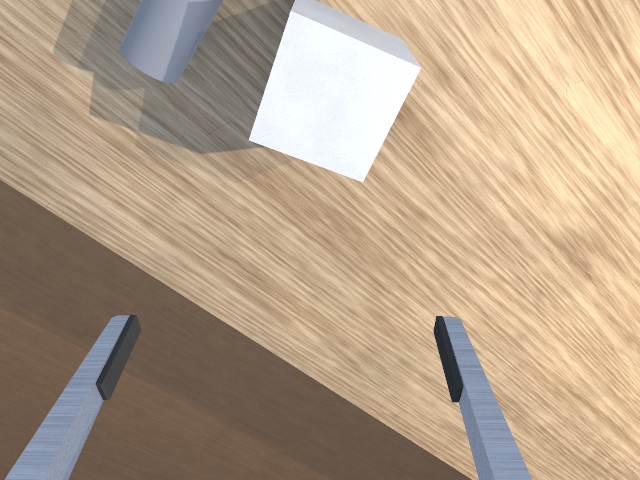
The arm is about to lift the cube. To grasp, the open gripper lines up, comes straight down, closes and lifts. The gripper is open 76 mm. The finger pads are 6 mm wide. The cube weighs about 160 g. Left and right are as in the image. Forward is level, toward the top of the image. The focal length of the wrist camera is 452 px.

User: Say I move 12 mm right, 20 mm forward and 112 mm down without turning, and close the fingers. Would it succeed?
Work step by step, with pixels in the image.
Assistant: Open fingertips: [242, 104] and [417, 104]
Their height above the table: 51 mm
Way in: clear.
The fingers overlap it by 5 mm from their tips.
Width at the pads: 62 mm
Once gripped, the pads press on it about 20° from head-on.
Weight: about 160 g
Center of mass: [330, 86], 3 mm horizontally from the middle of where it's gripped
The pads can hold that.
Answer: Yes
